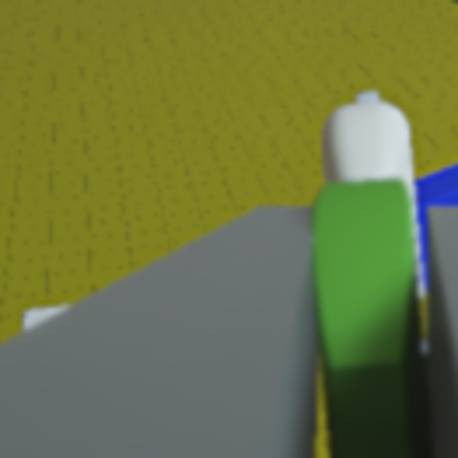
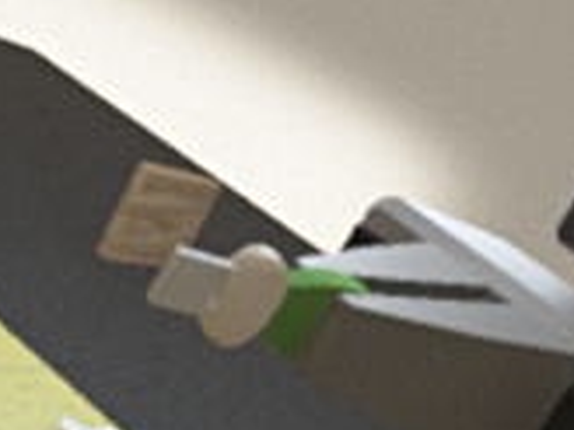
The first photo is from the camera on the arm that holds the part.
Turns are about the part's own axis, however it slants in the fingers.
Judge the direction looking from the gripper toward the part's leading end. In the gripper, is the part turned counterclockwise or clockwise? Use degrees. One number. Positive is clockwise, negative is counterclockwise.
-5
